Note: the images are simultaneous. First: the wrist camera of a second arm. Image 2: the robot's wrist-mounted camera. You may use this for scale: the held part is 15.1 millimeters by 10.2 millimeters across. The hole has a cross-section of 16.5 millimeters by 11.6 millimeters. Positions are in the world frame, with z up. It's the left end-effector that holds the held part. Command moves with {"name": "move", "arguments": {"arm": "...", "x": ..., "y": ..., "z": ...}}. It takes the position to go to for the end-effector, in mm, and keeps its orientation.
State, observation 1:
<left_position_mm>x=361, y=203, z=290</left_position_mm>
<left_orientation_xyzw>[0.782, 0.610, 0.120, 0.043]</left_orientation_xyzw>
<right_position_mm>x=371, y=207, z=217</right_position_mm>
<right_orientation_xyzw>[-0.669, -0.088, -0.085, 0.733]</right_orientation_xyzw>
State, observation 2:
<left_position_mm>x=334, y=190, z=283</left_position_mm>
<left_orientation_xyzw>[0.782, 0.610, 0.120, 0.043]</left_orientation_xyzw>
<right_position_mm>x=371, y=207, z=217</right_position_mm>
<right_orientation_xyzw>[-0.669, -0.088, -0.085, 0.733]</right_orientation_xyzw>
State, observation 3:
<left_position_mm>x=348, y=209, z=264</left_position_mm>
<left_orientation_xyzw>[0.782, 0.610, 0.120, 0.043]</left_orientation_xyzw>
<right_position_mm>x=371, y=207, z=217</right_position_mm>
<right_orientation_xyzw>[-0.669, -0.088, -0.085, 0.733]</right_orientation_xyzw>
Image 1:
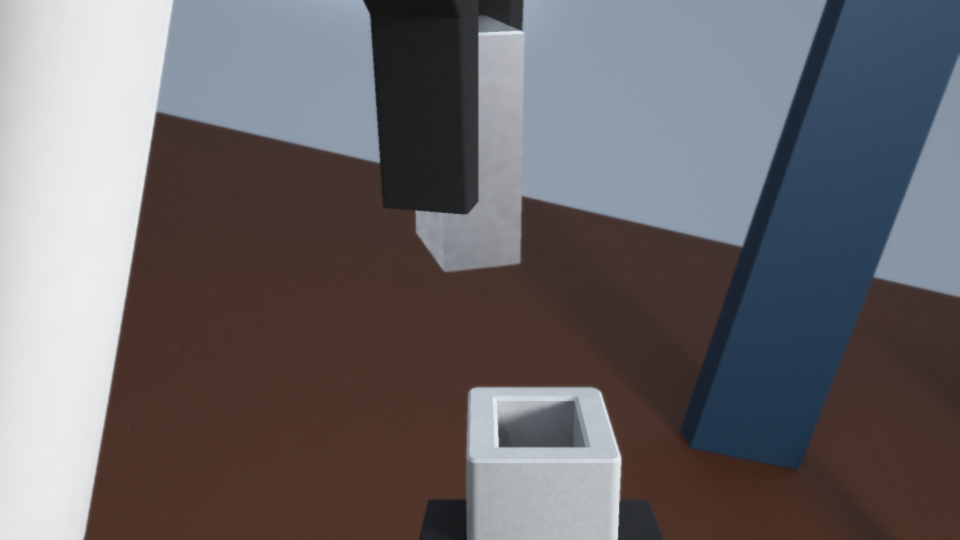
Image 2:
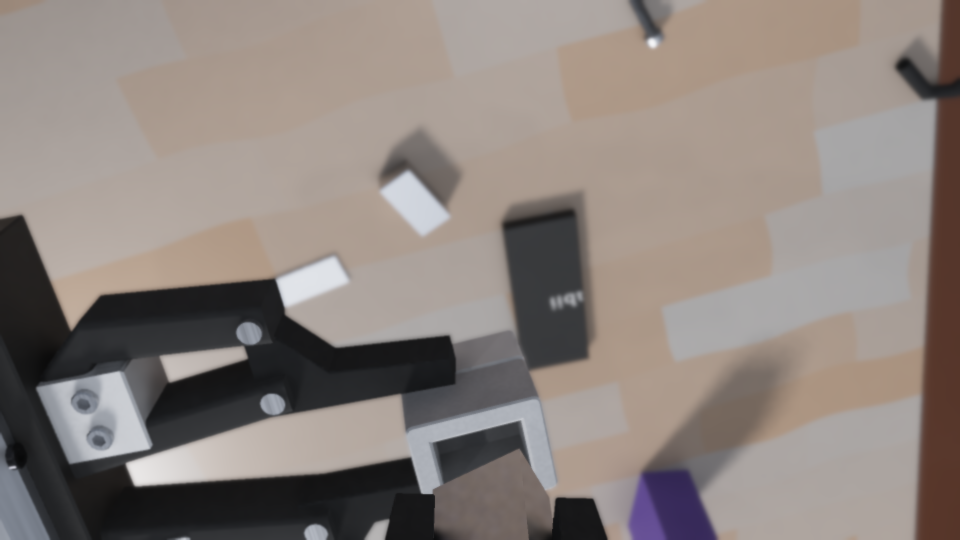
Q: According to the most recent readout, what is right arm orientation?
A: [-0.669, -0.088, -0.085, 0.733]
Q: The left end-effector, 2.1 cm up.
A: {"name": "move", "arguments": {"arm": "left", "x": 348, "y": 209, "z": 285}}
